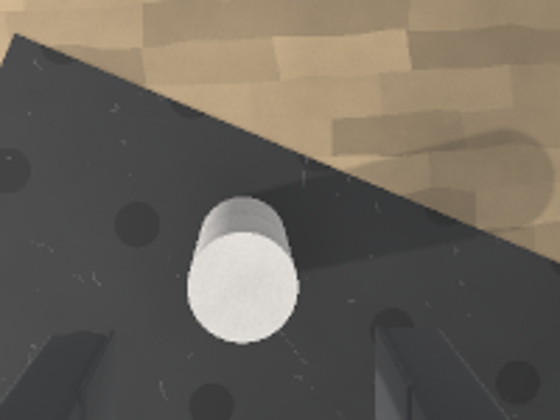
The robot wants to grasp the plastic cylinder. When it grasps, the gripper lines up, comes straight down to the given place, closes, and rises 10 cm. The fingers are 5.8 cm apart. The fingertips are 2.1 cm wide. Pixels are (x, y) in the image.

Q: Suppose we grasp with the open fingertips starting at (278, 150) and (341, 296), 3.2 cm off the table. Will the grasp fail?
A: Yes.
